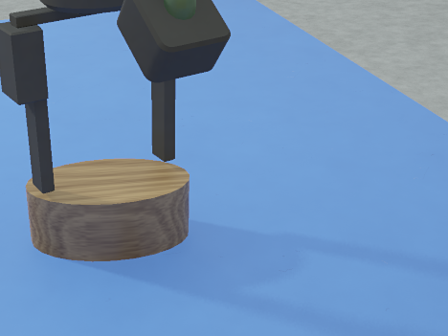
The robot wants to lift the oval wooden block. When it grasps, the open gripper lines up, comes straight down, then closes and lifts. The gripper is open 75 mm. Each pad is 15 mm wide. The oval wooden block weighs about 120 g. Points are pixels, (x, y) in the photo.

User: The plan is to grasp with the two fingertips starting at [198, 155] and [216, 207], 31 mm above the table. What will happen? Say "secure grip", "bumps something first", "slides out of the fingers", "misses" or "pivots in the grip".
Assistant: misses
